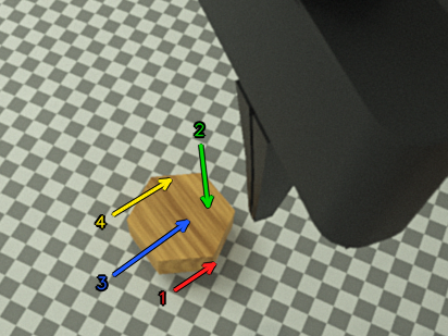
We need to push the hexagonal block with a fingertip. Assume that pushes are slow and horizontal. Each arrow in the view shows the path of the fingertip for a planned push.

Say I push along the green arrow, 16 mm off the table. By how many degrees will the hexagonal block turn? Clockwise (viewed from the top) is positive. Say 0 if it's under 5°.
20
